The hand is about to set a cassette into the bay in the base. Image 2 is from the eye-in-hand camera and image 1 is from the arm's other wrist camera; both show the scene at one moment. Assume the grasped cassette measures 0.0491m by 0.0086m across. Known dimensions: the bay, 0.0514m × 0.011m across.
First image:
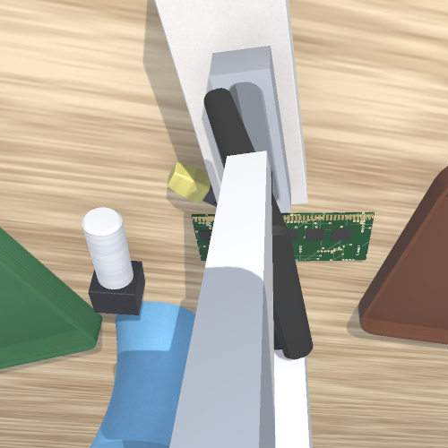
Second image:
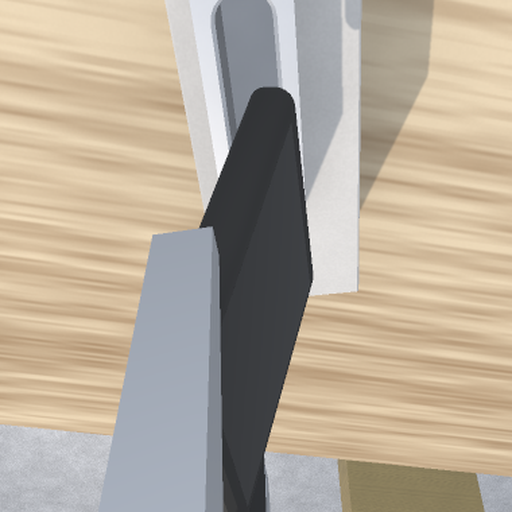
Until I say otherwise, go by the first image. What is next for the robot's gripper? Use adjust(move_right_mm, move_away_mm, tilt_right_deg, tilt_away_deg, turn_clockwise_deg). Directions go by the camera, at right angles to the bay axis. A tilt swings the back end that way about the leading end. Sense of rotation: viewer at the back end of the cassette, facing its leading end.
adjust(7.2, 6.4, -14, 8, 2)

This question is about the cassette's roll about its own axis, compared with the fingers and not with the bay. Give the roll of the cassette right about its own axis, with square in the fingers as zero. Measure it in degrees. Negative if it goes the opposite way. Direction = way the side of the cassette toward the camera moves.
0

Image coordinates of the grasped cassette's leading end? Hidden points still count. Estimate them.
(234, 159)

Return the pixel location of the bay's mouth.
(255, 152)

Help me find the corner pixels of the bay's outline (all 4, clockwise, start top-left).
(224, 87), (259, 82), (280, 205), (253, 207)

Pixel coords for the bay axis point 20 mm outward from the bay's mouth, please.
(254, 190)

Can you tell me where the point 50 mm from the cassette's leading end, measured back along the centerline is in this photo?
(270, 257)

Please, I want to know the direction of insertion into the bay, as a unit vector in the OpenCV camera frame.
[-0.01, -0.82, 0.57]

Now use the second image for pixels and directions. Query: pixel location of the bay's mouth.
(255, 128)

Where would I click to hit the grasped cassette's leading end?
(286, 195)

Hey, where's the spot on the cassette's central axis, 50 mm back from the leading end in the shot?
(224, 384)

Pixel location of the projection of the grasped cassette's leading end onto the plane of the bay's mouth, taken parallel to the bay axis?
(284, 159)

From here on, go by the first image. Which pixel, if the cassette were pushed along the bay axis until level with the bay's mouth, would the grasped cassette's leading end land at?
(236, 135)

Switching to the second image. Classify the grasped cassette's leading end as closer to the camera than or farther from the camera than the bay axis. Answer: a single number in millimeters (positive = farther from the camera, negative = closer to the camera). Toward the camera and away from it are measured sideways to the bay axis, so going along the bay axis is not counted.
7.6

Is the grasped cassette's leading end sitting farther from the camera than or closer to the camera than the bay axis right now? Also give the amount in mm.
farther, 7.6 mm

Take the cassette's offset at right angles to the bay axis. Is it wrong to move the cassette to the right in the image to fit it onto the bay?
Yes

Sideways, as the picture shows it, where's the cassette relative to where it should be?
Too far right
